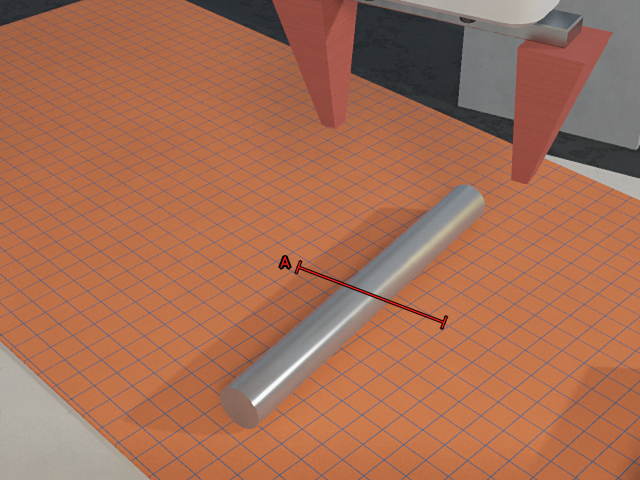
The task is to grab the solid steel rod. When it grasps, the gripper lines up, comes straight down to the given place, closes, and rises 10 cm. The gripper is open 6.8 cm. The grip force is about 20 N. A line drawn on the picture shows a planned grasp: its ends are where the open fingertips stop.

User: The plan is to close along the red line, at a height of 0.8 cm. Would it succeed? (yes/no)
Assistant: yes
